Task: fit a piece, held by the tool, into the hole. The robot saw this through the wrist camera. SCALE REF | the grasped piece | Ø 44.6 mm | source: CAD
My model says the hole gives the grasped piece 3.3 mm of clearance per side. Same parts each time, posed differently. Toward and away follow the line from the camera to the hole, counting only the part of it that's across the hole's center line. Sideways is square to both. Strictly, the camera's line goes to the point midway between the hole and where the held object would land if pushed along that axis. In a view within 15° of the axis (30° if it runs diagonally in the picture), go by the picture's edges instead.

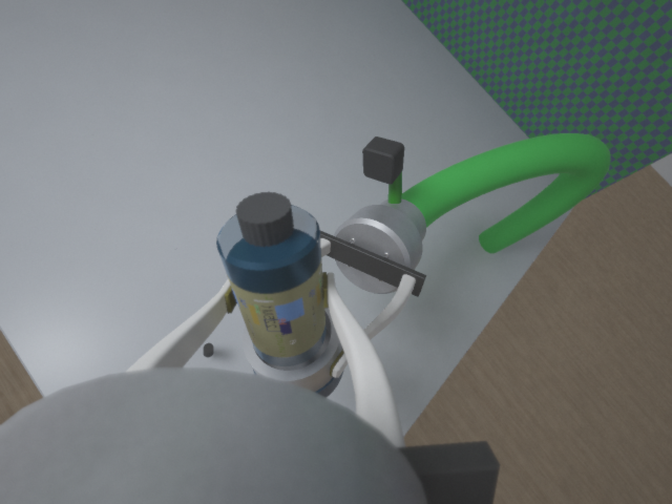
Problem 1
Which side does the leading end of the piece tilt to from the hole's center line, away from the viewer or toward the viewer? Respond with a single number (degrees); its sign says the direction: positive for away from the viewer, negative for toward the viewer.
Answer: -5

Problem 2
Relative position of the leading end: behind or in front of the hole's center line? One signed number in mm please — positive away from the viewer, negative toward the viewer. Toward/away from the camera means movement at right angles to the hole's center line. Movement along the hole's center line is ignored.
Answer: -6

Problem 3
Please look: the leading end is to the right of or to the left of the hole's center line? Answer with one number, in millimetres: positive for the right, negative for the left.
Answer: -2

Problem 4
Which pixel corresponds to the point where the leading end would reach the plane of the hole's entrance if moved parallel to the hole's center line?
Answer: (291, 339)

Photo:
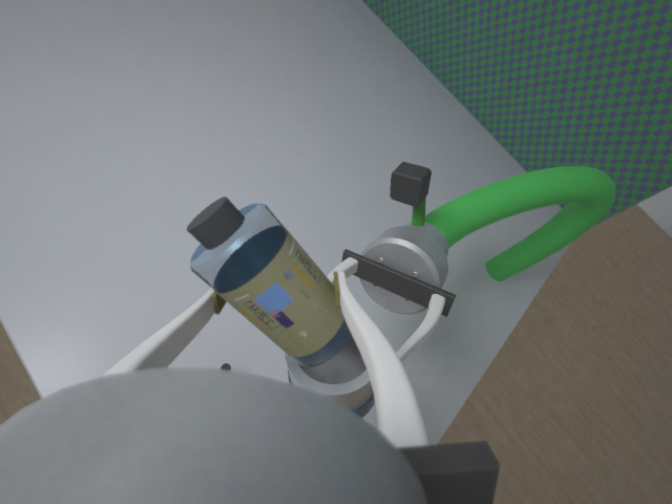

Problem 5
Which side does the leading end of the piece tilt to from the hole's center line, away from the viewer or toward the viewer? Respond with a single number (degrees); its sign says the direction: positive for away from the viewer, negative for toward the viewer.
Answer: -10

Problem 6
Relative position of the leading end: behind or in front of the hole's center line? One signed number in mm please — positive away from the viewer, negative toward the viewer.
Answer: -4

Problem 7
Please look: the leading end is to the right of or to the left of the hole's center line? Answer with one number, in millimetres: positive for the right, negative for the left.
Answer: -6

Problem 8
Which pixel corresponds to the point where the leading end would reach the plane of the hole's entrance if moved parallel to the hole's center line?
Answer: (325, 350)

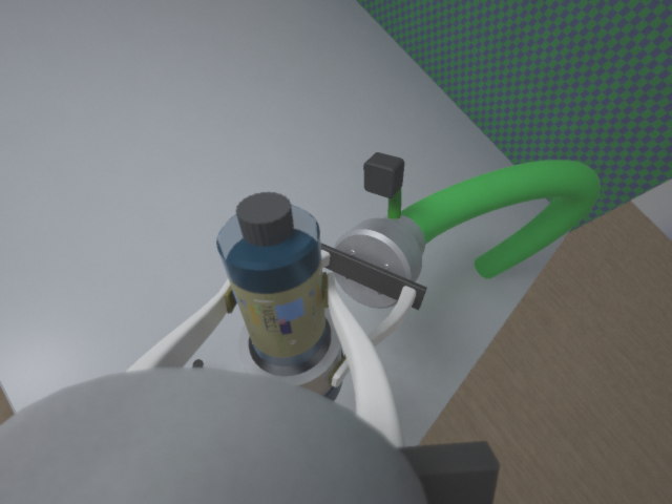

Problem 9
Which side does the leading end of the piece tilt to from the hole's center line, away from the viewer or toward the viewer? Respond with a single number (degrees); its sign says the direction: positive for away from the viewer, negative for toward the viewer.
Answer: 0

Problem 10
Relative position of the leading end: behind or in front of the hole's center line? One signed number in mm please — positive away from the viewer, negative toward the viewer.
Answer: 0

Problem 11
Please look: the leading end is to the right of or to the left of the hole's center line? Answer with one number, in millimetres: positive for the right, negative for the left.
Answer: 0

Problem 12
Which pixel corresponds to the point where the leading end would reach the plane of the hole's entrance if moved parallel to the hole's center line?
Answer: (290, 336)

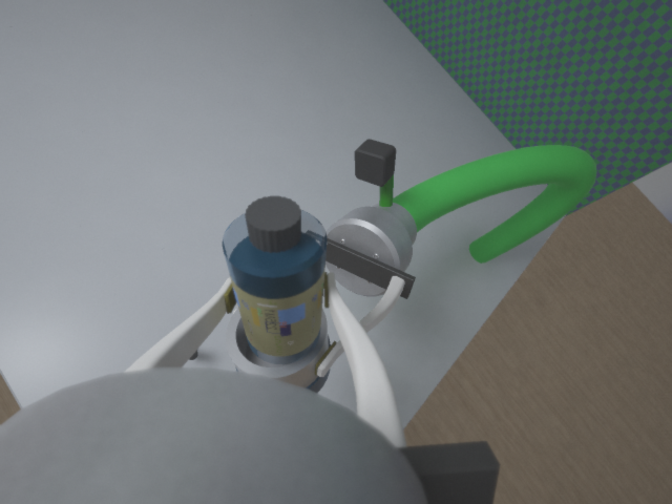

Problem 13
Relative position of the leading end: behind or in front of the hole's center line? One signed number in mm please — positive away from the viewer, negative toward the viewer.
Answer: -5

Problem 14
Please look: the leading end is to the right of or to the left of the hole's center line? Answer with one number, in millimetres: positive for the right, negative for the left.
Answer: +4

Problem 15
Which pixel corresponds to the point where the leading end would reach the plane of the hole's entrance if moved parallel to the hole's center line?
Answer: (284, 332)

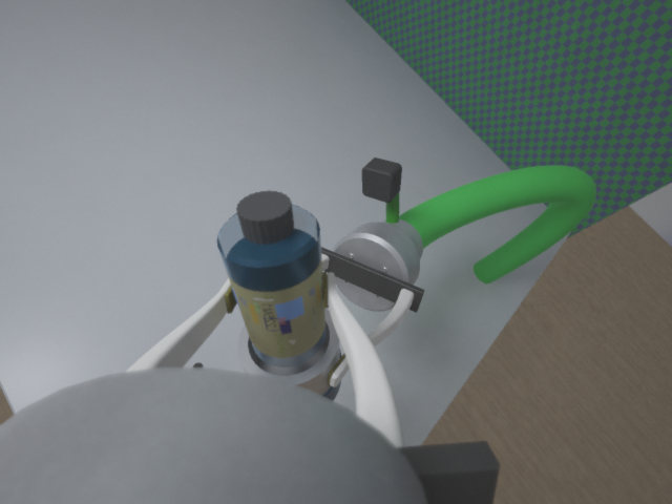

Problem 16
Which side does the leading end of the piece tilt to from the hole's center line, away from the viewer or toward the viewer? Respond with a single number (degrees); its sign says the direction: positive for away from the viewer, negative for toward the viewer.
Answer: 0

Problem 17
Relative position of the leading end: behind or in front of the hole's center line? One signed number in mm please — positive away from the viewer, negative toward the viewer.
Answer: -3

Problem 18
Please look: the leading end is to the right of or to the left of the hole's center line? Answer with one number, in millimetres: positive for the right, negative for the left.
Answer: 0

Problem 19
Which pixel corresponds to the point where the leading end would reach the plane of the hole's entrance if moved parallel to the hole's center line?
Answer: (290, 339)

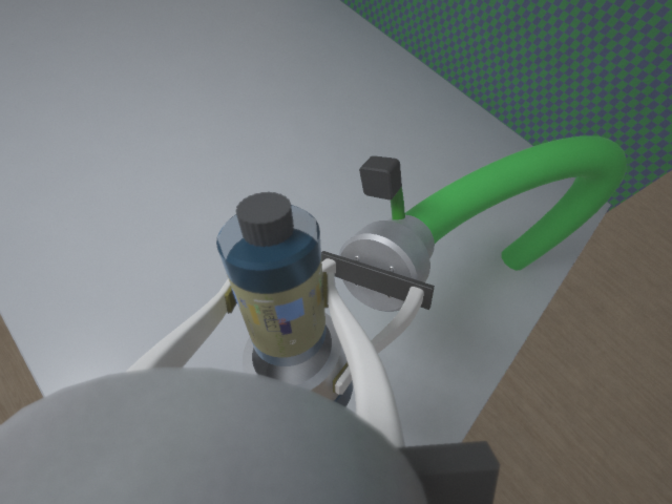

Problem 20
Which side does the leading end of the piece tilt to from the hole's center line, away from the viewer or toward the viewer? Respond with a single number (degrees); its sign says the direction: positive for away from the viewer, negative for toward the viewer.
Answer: +5

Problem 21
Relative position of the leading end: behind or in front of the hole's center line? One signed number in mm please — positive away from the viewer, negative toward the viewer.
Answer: +2

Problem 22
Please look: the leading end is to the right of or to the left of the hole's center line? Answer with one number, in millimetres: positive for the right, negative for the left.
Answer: +2

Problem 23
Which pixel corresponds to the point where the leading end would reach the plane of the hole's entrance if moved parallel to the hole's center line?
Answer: (293, 342)

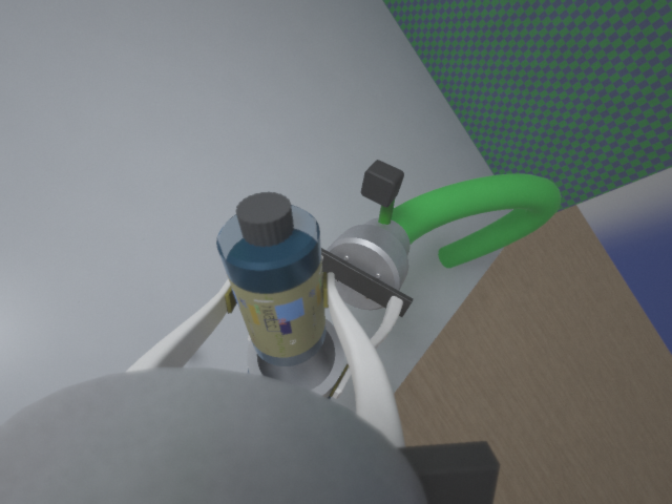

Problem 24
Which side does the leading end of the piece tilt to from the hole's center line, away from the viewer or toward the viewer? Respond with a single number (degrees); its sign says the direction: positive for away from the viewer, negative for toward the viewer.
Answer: -7

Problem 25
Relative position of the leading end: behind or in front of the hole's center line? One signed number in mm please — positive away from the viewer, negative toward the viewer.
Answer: +3

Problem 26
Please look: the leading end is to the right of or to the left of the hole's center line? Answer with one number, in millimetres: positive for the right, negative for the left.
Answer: -6

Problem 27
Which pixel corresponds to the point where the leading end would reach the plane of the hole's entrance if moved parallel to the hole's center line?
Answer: (288, 346)

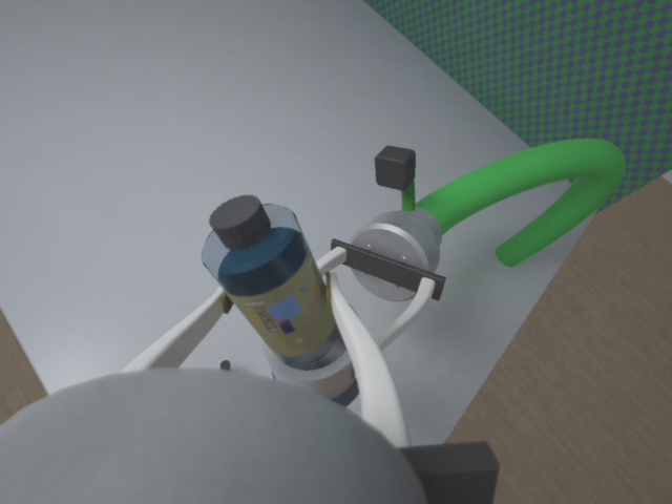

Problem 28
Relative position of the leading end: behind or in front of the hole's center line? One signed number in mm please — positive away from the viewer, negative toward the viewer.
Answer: -3

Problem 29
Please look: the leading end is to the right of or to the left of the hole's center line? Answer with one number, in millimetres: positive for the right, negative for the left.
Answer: -3

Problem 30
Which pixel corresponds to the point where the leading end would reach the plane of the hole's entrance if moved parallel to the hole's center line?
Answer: (307, 336)
